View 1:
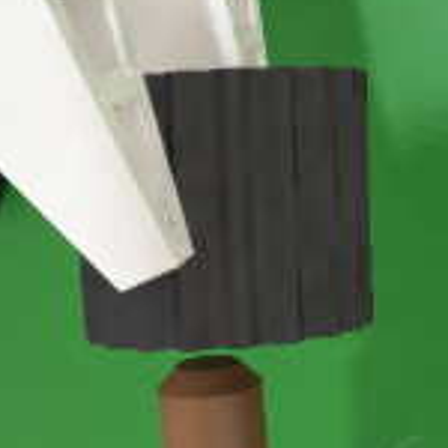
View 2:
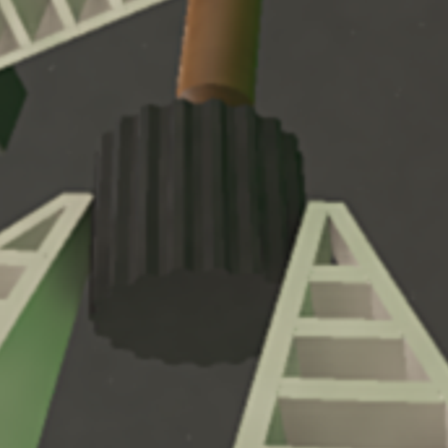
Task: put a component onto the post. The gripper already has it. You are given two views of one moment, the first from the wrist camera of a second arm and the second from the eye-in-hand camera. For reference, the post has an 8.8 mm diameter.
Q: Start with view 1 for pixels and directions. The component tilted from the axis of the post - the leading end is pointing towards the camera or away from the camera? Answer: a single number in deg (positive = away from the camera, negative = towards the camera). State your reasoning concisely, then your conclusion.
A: If it were straight, the component would be seen about 77° from end-on
It's seen about 82° from end-on
Its tail end leans 82 - 77 = 5° away from the camera, so its leading end points towards the camera
Final answer: -5
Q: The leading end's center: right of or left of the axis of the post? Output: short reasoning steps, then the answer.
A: Leading end at (229, 327), post at (207, 362)
Gap along the axis ≈ 3.4 mm
Pushed straight on, it lands at (232, 368)
Its miss has a component of 24.1 px right
Scale that way ≈ 12.22 px/mm
Offset = 24.1 / 12.22 = 2.0 mm
Final answer: right
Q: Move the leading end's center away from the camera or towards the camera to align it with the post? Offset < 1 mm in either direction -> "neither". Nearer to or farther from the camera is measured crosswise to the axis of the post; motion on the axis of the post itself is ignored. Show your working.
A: View 1: leading end at (229, 327), post at (207, 362)
View 2: leading end at (198, 159), post at (213, 120)
Let g be the gap along the axis, d the offset away from view 1's camera, and s the offset to the right in view 1
s ≈ 2.0 mm
In view 1 it looks 2.6 mm out along the axis: 0.97 g + 0.24 d = 2.6
In view 2 it looks -1.3 mm across the axis (right is positive): 0.84 d + 0.54 s = -1.3
Solving: g = 3.4 mm, d = -2.8 mm
Final answer: away
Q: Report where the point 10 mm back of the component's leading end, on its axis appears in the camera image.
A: (223, 201)
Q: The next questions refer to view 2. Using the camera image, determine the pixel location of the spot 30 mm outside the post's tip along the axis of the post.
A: (195, 374)
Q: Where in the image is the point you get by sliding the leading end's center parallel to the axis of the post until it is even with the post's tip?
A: (201, 134)
